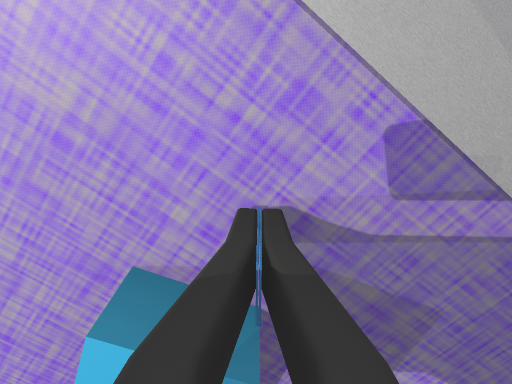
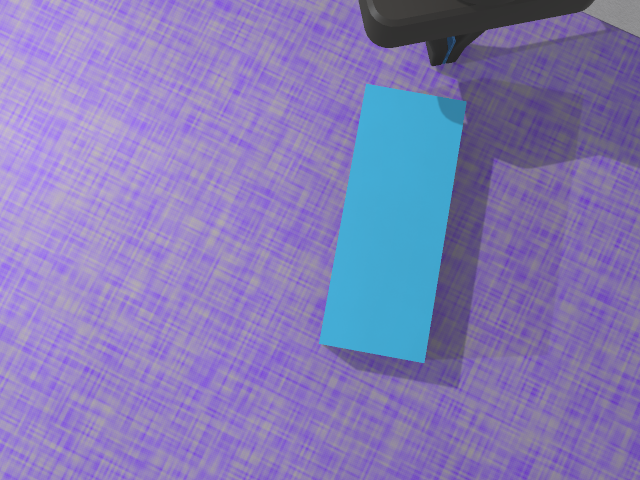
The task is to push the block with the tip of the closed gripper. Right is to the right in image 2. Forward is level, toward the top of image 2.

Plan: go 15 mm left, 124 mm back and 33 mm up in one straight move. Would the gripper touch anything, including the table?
Yes.
